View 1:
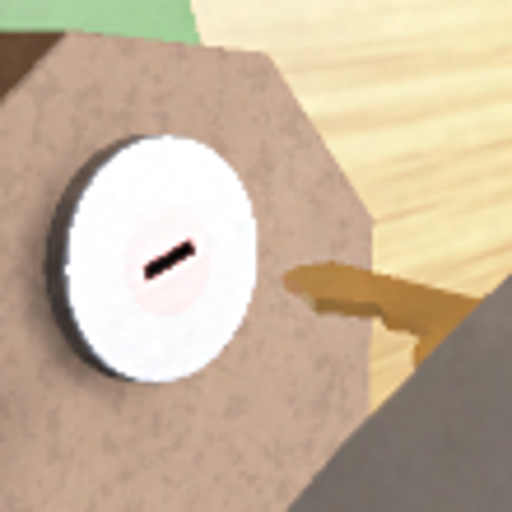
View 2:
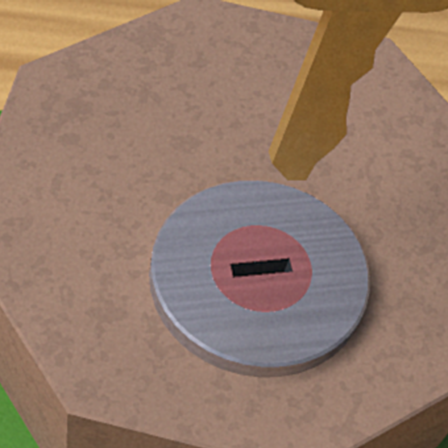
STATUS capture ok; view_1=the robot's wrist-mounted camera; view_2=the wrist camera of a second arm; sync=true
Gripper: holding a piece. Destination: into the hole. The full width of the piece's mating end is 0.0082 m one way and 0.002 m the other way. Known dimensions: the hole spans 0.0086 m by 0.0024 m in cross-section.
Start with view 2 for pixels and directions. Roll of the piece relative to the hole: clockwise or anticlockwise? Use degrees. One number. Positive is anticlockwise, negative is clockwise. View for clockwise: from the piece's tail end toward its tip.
0.0
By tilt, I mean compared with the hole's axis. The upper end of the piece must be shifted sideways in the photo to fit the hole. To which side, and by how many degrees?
Left, 3.9°
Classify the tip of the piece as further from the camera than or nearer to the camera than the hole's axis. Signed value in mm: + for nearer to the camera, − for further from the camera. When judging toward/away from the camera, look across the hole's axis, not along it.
-1.0
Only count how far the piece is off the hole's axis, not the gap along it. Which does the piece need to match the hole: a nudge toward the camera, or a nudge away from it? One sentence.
It needs a nudge toward the camera.
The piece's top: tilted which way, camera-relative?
Away from the camera.
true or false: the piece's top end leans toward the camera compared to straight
false
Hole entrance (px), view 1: (169,259)
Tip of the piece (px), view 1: (290,278)
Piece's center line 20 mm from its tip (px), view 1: (419,313)
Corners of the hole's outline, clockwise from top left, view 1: (141,265), (191,236), (196,253), (146,283)
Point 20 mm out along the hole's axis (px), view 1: (293,269)
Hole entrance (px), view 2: (261,267)
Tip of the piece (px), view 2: (295,174)
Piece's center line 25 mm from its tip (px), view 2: (365,11)
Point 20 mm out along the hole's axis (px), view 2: (289,180)
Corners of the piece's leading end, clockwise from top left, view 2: (283,168), (302,168), (306,180), (287,180)
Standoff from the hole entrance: 20.1 mm
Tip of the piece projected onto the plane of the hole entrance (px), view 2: (266,262)
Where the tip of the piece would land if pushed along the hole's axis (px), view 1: (166,267)
